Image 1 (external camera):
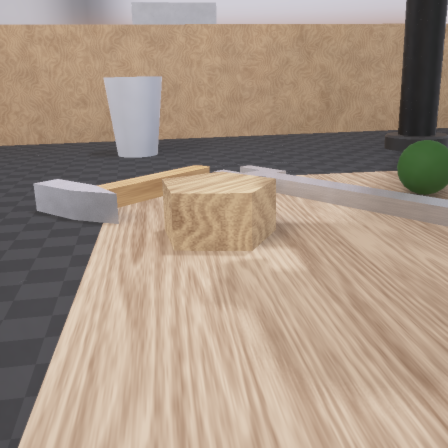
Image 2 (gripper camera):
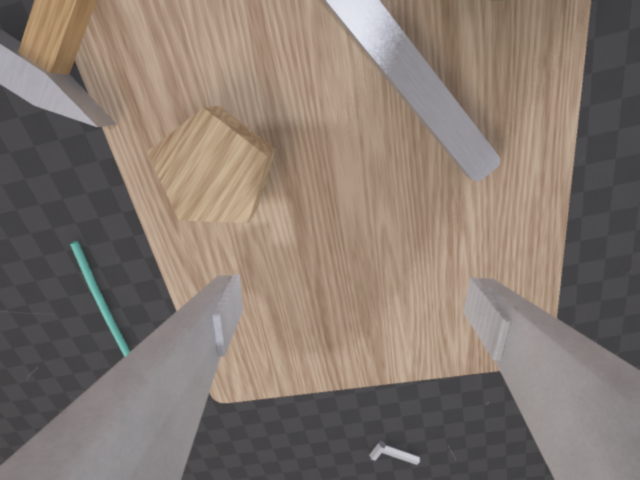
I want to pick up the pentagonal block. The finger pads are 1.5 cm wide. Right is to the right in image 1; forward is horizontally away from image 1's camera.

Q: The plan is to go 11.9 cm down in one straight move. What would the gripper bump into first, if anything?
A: Nothing
